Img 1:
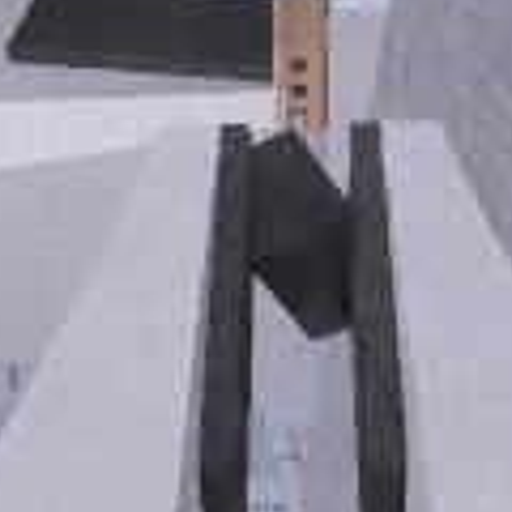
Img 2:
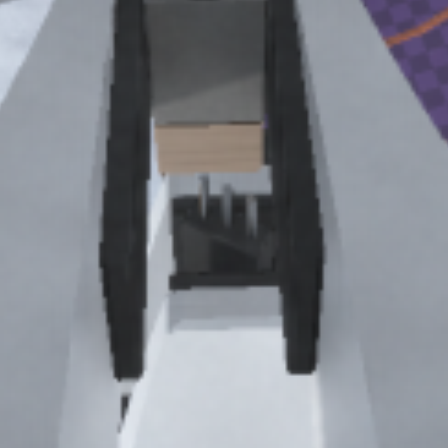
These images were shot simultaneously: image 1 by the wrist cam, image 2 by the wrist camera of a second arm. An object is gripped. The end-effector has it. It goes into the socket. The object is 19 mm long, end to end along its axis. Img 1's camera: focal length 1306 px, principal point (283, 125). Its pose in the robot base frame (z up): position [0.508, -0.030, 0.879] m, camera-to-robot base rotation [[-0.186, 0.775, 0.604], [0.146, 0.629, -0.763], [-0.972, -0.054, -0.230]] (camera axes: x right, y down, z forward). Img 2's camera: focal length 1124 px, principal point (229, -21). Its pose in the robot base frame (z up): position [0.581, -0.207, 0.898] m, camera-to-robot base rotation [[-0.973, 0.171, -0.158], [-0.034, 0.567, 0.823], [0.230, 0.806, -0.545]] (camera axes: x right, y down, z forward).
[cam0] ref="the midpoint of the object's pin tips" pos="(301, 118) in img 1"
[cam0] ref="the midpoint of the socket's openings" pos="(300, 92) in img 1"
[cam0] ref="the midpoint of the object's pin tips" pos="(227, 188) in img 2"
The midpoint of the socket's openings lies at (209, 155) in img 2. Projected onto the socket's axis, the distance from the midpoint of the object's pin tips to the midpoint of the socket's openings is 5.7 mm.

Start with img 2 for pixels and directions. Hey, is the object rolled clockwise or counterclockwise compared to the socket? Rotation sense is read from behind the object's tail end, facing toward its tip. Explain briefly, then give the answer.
Across its tip, its midline runs from (200, 176) to (255, 201)
Matched to the socket, that would run from (196, 189) to (258, 187)
So it's rolled about 30° counterclockwise
=> counterclockwise
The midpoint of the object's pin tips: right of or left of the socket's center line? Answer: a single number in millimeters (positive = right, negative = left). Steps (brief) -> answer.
Tip at (227, 188), socket at (209, 155)
Gap along the axis ≈ 5.7 mm
Pushed straight in, it lands at (227, 154)
Its miss has a component of 17.8 px right
Scale that way ≈ 10.87 px/mm
Offset = 17.8 / 10.87 = 1.6 mm
=> 1.6
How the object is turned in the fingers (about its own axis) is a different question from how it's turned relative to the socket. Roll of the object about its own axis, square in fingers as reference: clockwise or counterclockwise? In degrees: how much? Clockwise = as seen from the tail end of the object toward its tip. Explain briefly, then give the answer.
Across its tip, its midline runs from (200, 176) to (255, 201)
Square in the fingers, that would run from (196, 189) to (258, 187)
So it's rolled about 30° counterclockwise
=> 30° counterclockwise
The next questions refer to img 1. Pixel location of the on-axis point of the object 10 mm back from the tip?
(302, 204)
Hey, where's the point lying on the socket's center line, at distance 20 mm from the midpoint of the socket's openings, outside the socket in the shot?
(302, 263)
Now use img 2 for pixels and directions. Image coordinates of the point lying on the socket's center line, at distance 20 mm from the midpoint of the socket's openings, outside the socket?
(212, 263)
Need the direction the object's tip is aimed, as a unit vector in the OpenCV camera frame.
[0.00, -0.68, -0.73]
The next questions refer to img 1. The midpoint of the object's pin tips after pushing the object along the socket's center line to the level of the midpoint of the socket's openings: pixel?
(300, 75)
